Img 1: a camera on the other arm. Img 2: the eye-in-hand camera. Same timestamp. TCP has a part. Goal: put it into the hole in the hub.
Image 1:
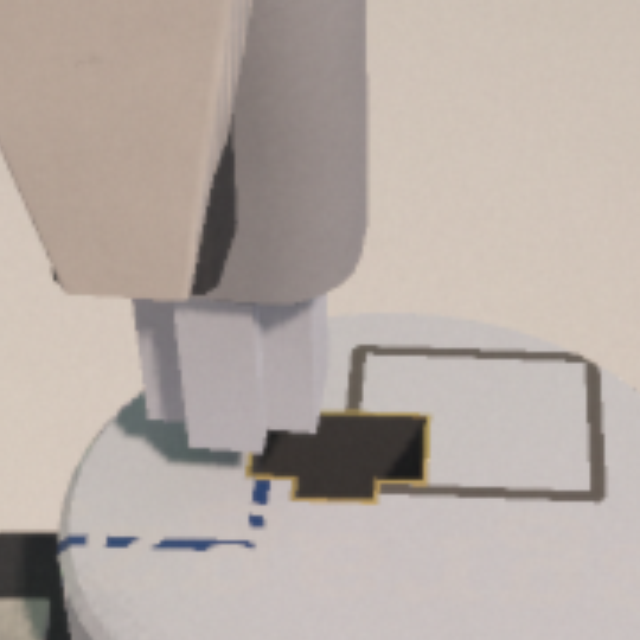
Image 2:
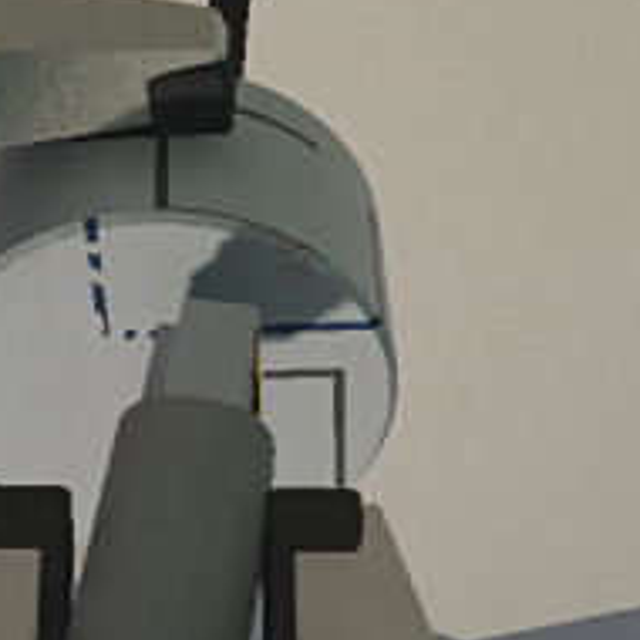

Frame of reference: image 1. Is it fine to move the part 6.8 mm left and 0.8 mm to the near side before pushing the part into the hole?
No. That move goes the wrong way. Tilt the part's back end 8 degrees to the far side, pivoting on its tip. Turn it 4 degrees counterclockwise, as seen from its back end. Move the part 6.8 mm right and 0.8 mm to the near side. Then push it straight in.
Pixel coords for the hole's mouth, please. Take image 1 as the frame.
x=339, y=445
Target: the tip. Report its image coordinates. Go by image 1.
x=239, y=393
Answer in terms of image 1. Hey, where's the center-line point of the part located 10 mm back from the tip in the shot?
x=231, y=289
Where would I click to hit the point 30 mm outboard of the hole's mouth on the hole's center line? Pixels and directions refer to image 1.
x=334, y=72
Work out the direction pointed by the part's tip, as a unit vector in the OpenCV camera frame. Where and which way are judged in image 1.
[0.01, 0.59, 0.81]
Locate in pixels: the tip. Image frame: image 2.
x=219, y=348
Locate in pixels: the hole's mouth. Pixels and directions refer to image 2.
x=221, y=371
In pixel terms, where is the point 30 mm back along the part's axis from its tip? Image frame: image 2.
x=168, y=603
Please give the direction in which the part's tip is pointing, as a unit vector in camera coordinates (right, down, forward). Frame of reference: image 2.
[0.16, -0.76, 0.62]
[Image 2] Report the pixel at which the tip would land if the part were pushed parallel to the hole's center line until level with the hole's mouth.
x=219, y=316
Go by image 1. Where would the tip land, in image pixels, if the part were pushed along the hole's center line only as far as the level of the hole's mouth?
x=242, y=441
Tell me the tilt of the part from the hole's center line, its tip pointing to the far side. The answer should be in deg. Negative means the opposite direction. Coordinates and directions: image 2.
0
